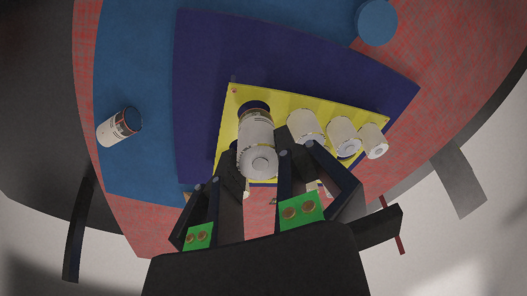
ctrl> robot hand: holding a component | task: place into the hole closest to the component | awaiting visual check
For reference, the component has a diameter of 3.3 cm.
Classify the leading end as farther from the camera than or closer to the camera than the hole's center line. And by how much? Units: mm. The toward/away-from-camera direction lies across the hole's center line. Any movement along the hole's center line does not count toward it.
0.1 mm closer

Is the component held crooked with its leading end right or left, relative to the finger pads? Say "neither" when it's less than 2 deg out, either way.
Left

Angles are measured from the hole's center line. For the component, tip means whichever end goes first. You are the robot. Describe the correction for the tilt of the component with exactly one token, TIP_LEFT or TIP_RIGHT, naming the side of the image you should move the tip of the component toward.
TIP_LEFT

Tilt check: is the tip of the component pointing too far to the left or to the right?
right

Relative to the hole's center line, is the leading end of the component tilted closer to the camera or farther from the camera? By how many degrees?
17 deg farther

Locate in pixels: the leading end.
[255, 123]

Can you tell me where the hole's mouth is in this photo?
[254, 113]

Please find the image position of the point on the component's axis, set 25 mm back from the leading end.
[257, 137]

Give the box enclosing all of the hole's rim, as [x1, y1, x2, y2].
[237, 100, 270, 125]

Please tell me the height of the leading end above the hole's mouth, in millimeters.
15.3

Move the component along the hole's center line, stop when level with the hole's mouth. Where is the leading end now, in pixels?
[254, 113]
